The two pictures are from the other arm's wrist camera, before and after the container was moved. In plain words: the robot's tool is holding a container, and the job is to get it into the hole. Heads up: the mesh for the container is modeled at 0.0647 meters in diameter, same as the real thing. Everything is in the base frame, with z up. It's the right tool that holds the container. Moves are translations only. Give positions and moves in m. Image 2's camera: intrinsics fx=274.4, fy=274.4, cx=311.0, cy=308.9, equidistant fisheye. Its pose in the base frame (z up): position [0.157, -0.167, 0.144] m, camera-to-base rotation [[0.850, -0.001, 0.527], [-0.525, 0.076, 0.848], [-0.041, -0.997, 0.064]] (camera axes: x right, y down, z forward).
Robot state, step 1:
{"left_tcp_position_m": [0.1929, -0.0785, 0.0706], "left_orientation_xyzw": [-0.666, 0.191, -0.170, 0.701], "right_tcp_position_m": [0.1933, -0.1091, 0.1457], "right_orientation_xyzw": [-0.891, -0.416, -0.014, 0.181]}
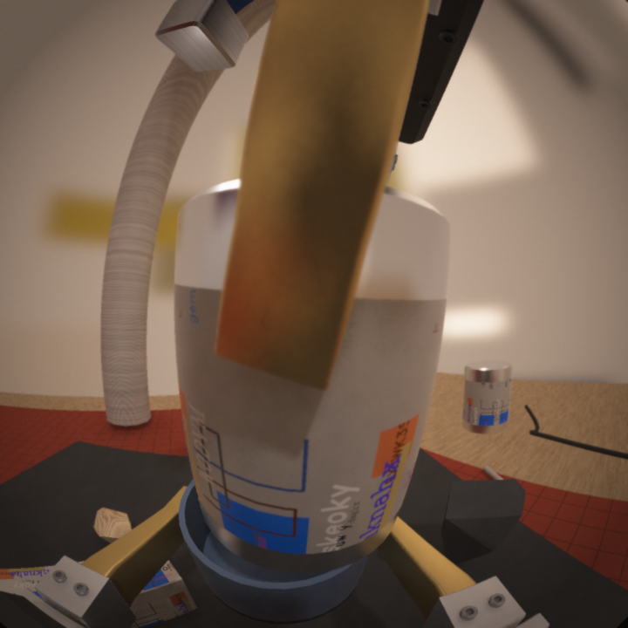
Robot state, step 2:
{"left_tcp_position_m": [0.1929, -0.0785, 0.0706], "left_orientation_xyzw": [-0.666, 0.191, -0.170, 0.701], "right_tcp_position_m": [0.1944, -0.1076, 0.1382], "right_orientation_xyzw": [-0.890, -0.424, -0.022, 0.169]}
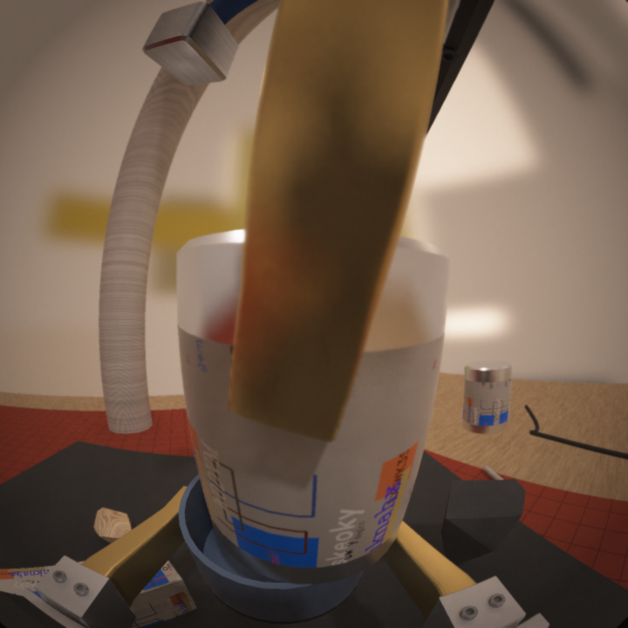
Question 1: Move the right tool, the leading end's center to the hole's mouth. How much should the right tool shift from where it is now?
[-0.0079, 0.0066, 0.0008]

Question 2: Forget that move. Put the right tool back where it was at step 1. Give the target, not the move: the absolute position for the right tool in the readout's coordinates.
[0.1933, -0.1091, 0.1457]

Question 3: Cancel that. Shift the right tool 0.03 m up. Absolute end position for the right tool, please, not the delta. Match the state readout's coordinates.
[0.1944, -0.1076, 0.1682]
